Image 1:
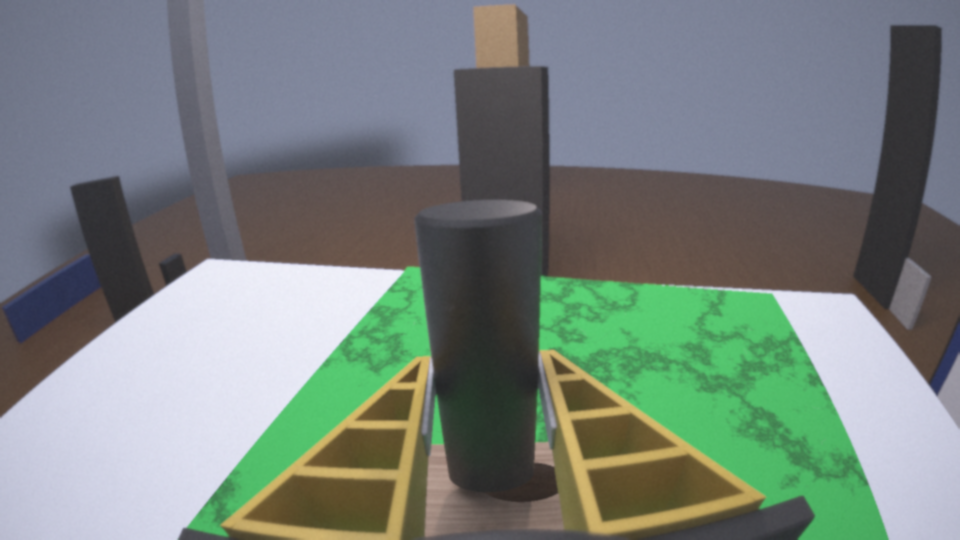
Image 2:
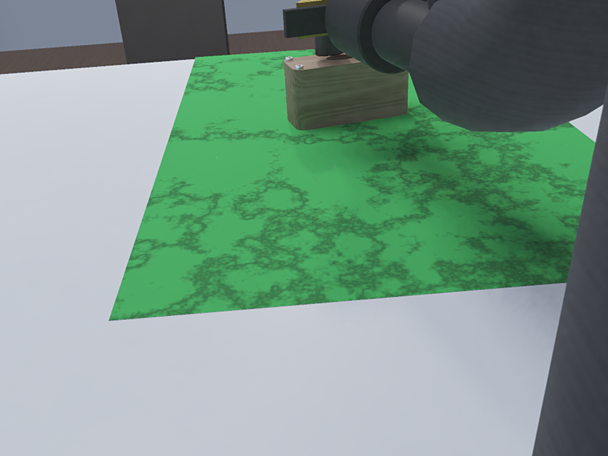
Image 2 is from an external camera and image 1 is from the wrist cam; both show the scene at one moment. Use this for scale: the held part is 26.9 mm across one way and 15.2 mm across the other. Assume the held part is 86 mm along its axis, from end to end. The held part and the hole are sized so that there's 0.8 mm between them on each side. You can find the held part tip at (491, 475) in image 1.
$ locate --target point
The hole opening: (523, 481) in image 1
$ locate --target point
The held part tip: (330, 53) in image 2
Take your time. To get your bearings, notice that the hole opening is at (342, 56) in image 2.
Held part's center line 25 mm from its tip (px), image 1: (488, 421)
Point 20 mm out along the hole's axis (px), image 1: (524, 441)
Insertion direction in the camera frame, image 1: [0.05, 0.90, 0.44]
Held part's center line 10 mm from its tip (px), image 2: (330, 41)
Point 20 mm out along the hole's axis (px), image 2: (341, 32)
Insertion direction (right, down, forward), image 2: [0.05, 0.87, 0.49]
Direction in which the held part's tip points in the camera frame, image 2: [0.05, 0.87, 0.49]
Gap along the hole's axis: 3.7 mm
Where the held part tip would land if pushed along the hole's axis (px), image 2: (330, 58)
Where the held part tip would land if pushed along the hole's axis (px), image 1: (491, 482)

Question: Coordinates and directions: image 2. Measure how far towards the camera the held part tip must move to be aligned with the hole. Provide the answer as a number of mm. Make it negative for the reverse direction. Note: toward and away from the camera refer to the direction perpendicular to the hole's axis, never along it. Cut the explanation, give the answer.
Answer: -3.4

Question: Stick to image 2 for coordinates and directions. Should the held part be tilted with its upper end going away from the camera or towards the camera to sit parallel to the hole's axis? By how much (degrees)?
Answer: 0°

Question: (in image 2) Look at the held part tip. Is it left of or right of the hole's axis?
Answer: Left

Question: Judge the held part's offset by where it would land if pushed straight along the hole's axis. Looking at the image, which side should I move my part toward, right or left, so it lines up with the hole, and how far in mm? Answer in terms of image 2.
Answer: Right, 9.6 mm

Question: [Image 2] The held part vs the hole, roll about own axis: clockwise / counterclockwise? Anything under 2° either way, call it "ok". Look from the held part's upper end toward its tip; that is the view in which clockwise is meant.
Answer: Counterclockwise

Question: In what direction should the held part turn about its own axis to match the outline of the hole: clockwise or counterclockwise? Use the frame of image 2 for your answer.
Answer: Clockwise

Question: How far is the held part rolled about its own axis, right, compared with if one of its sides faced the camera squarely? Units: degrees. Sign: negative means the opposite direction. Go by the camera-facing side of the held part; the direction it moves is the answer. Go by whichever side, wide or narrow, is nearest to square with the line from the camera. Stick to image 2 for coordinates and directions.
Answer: +22
